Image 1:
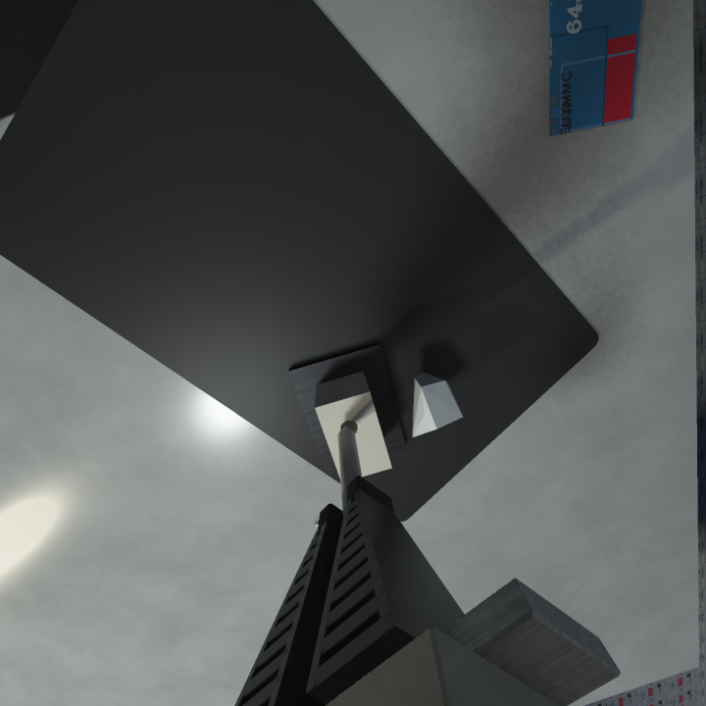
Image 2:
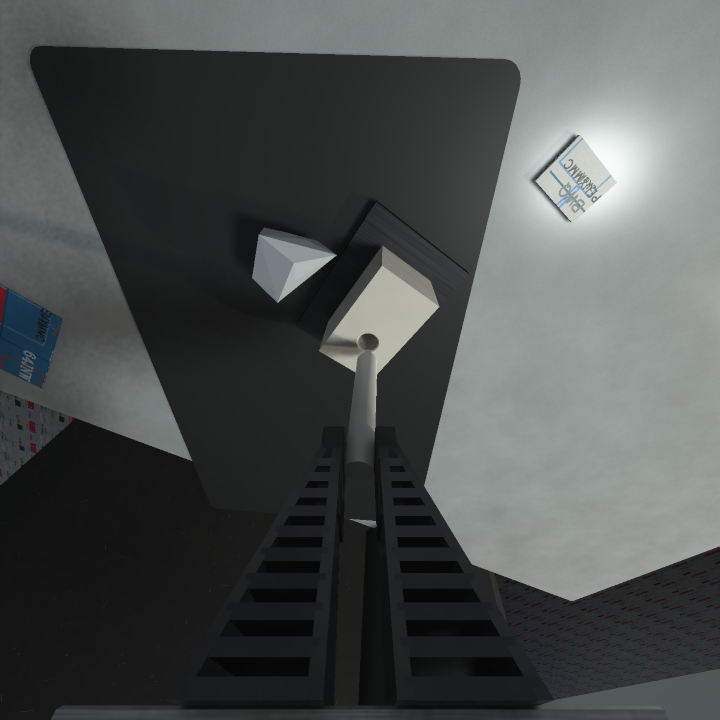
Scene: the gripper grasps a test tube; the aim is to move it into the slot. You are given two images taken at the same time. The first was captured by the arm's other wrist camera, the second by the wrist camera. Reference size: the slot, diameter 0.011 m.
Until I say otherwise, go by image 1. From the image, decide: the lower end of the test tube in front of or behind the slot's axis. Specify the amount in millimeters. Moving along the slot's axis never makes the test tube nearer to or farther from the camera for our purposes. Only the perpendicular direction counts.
2 mm in front
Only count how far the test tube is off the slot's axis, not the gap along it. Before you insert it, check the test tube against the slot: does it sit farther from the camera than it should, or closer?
Closer
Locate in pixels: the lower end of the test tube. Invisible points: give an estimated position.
(345, 428)
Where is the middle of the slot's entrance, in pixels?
(349, 428)
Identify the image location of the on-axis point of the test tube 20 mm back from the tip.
(347, 446)
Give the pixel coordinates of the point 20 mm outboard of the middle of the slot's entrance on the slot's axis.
(352, 446)
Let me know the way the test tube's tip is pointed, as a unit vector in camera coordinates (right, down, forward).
[-0.08, -0.30, 0.95]
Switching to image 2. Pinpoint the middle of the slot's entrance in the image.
(367, 342)
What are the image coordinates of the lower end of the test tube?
(367, 351)
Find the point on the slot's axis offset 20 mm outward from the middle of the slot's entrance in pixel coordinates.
(366, 364)
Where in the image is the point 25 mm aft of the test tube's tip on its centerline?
(365, 379)
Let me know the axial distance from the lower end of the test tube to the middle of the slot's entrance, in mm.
3
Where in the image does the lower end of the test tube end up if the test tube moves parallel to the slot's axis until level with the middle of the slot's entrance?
(368, 348)
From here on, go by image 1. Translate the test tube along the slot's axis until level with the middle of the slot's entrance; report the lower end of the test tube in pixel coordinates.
(345, 425)
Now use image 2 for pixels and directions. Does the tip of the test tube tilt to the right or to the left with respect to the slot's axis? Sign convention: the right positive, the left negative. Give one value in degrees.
0
